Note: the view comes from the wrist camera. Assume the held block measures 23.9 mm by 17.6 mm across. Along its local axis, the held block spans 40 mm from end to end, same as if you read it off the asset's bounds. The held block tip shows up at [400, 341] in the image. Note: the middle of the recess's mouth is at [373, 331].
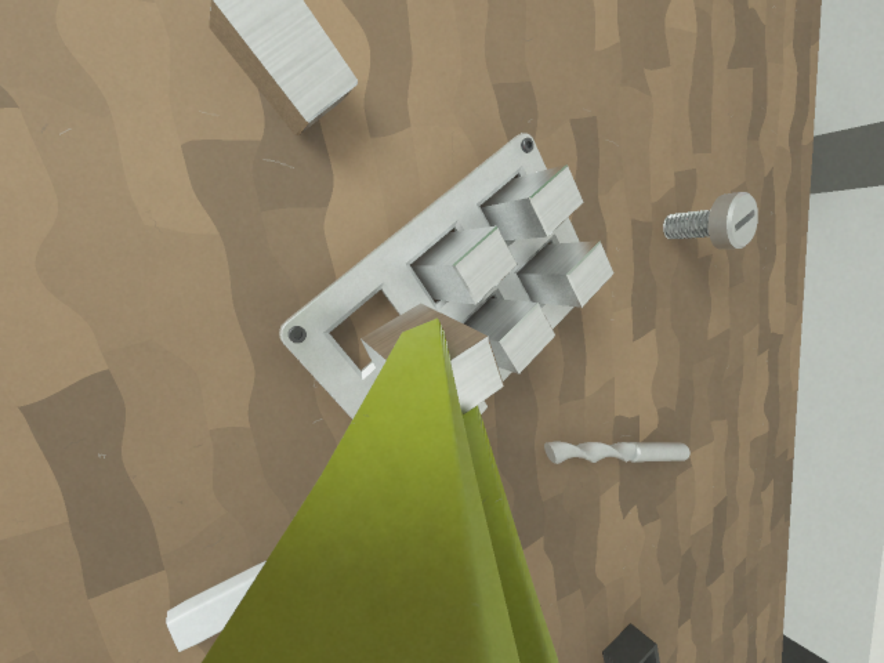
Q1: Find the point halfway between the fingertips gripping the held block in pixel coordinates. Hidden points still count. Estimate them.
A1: [440, 365]
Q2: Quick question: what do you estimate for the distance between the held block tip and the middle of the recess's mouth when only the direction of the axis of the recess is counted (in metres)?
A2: 0.025
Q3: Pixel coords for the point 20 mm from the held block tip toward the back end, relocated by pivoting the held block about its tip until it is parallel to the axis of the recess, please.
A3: [428, 350]
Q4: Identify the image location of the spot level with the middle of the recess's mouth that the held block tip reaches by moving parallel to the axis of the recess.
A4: [374, 331]
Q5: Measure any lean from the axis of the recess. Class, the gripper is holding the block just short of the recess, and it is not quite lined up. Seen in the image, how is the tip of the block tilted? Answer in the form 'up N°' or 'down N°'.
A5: up 9°
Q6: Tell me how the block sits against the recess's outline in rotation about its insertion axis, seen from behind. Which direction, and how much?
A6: Clockwise, 10 degrees
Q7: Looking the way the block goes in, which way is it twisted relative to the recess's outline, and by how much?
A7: Clockwise, 10°
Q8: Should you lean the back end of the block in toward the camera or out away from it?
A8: toward
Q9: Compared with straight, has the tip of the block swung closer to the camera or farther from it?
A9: closer
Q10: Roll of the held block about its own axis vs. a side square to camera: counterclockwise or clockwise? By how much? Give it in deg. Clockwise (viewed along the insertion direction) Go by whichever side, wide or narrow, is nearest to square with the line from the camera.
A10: 26° clockwise
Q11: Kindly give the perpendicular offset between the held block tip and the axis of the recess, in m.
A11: 0.001
